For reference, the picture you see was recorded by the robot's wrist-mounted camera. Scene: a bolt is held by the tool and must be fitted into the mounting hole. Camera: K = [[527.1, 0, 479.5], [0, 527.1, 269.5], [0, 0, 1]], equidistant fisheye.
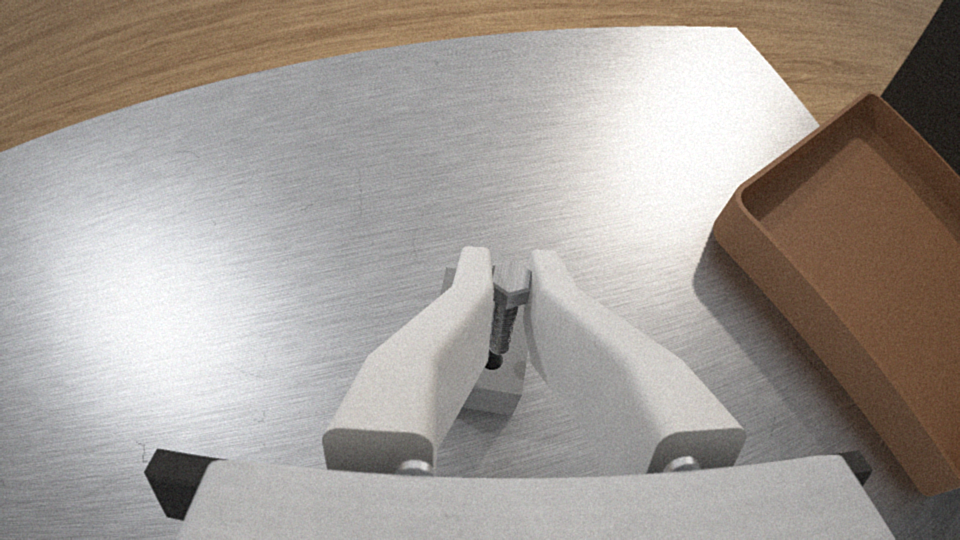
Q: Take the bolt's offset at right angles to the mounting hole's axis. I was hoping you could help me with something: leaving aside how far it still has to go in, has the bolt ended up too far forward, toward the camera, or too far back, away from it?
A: back
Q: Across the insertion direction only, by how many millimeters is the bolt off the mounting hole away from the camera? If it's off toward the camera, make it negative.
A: +1.0 mm
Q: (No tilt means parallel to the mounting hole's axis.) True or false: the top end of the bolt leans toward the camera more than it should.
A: False
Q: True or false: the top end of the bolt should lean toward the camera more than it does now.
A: True
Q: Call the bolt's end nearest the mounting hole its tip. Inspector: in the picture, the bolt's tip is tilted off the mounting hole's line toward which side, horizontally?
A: Right
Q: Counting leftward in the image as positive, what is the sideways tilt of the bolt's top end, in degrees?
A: 2.1°
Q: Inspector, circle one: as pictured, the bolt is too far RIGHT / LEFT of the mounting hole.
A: Right
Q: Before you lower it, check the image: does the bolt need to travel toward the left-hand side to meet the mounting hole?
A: Yes
